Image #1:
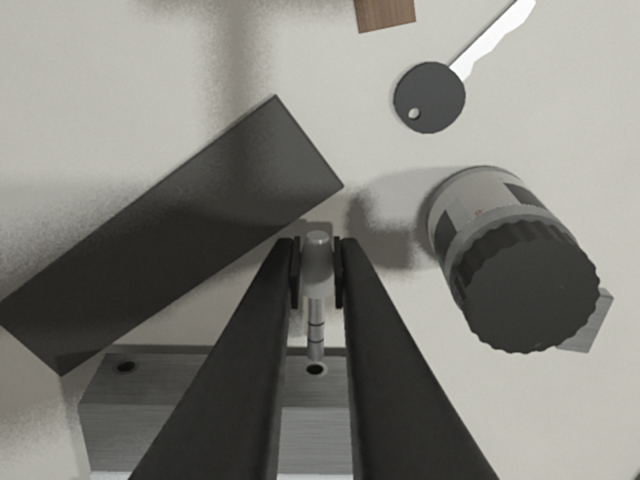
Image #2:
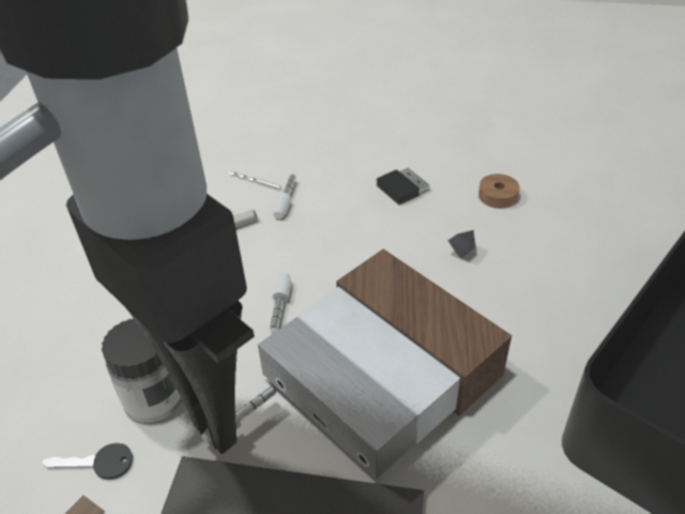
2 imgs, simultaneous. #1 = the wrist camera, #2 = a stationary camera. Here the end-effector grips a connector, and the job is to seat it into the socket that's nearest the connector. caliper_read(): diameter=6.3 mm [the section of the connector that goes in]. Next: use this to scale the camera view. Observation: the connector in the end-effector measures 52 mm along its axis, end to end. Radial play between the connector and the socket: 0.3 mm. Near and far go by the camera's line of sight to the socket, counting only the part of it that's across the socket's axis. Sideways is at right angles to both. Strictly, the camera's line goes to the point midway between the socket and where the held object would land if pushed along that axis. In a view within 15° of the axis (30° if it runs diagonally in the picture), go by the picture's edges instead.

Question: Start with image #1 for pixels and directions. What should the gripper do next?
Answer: It's lined up and straight, so guide it straight in.
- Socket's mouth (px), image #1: (314, 369)
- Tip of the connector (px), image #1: (315, 357)
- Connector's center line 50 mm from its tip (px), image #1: (317, 240)
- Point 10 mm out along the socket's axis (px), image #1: (315, 348)
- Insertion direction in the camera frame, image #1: [-0.02, 0.90, 0.44]
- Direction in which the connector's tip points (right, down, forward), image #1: [-0.02, 0.90, 0.44]
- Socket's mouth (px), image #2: (280, 384)
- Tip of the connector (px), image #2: (273, 389)
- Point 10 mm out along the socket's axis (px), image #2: (268, 393)
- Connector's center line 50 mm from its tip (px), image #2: (208, 438)
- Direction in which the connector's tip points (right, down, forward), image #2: [0.73, -0.49, 0.48]
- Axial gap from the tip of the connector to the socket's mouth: 5.7 mm
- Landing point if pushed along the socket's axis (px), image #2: (280, 384)
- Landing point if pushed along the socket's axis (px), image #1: (314, 369)
